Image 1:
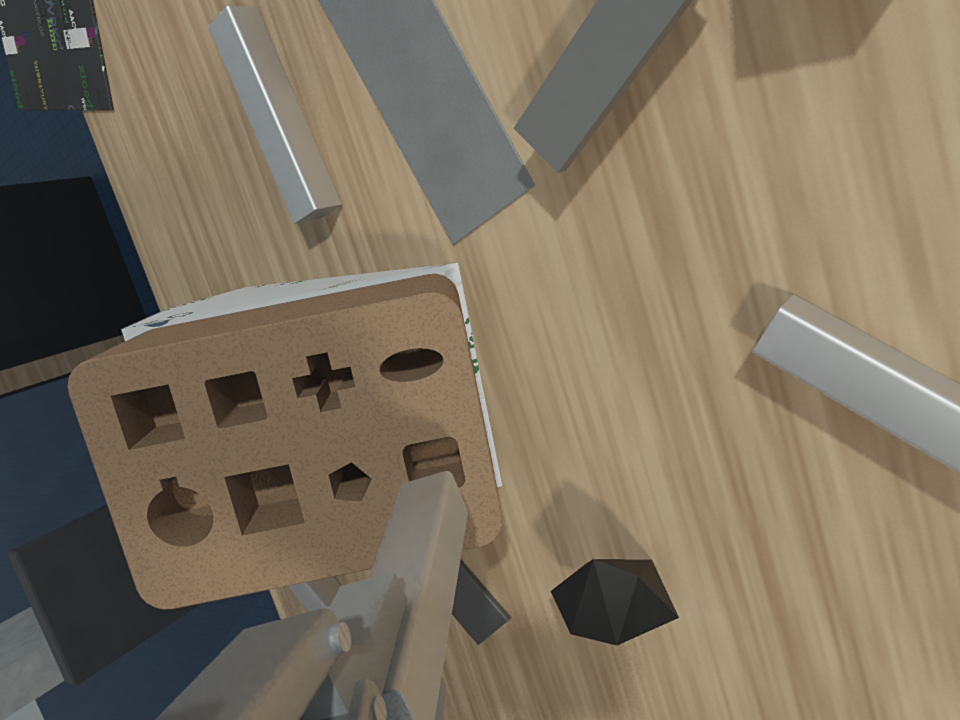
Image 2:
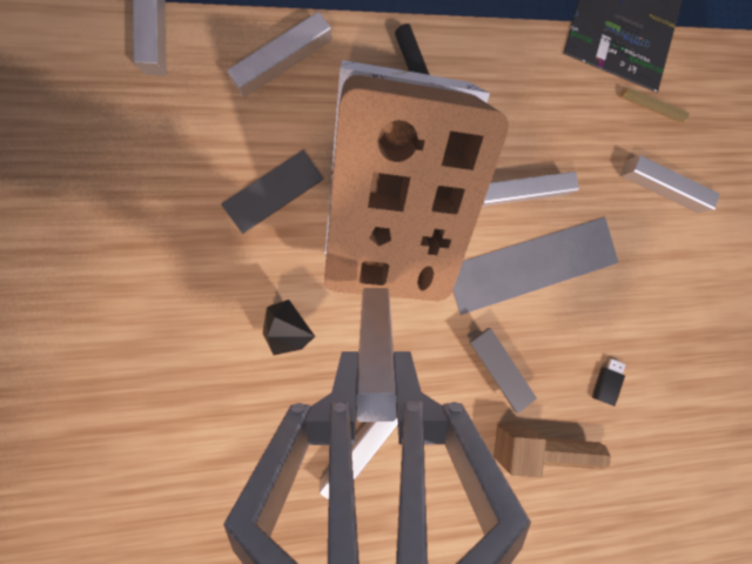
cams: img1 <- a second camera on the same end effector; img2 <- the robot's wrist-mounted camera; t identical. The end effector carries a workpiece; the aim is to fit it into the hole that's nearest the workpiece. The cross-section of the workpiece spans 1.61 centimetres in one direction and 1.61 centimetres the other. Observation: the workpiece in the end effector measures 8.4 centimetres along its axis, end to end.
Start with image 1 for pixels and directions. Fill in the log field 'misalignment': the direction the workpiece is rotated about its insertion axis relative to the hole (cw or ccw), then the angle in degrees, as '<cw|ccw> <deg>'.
ccw 9
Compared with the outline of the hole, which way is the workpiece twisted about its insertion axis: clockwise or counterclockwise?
It's twisted counterclockwise.
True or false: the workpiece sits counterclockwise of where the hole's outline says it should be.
True.
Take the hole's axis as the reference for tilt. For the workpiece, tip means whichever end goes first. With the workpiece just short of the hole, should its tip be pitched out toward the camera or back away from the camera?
Back away from the camera
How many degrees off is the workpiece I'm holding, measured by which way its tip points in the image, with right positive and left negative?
7°
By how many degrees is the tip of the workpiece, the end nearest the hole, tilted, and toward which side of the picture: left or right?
7° to the right
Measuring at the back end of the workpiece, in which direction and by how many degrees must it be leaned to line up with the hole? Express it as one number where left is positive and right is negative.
-7°
